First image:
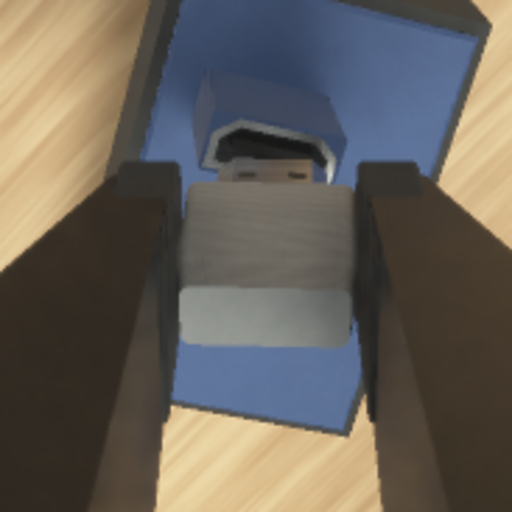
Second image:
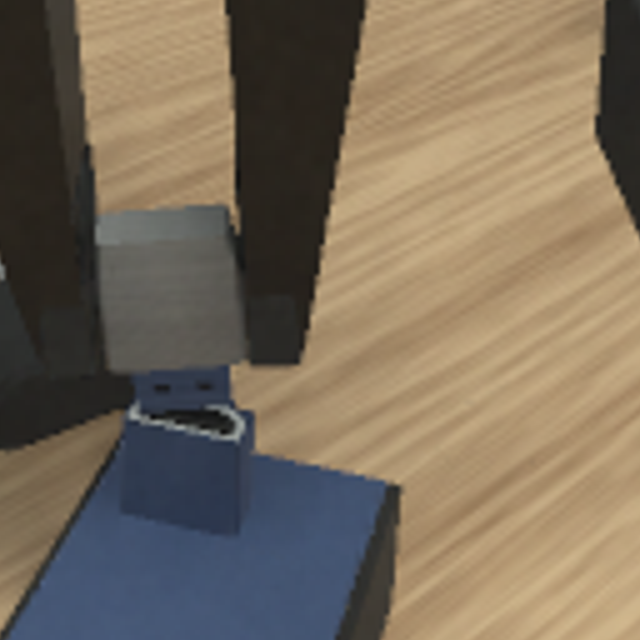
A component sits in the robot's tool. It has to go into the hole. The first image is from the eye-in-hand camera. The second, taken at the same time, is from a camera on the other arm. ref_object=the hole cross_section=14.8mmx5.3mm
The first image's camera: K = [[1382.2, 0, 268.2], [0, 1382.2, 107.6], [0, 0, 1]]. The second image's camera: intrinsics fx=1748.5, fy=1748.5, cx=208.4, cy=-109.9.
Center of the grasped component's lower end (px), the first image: (273, 173)
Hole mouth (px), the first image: (273, 153)
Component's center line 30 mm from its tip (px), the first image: (265, 312)
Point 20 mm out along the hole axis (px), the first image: (292, 220)
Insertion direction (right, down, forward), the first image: [-0.11, -0.36, 0.93]
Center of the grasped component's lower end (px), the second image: (186, 400)
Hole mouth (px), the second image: (188, 416)
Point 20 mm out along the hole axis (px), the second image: (193, 295)
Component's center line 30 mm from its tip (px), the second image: (162, 229)
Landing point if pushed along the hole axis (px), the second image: (186, 420)
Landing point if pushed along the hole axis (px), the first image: (270, 162)
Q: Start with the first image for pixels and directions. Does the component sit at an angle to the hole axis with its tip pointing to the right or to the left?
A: Right
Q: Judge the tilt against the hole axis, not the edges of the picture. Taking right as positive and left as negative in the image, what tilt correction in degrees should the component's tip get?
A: -9°
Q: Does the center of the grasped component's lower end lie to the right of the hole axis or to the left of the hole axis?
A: Left
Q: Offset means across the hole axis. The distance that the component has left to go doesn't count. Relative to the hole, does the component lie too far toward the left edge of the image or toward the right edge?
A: It lies too far toward the left edge.
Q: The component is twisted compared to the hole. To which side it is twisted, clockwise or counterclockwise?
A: Counterclockwise
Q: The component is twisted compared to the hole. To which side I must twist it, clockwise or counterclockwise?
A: Clockwise
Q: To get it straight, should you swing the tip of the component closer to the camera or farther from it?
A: farther
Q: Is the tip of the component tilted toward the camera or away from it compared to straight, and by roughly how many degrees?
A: Toward the camera, 4°
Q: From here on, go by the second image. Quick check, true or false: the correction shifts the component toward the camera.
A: False
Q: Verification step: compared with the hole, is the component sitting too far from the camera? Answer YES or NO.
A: NO
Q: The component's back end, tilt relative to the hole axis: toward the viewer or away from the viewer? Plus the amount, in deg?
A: Toward, 7°
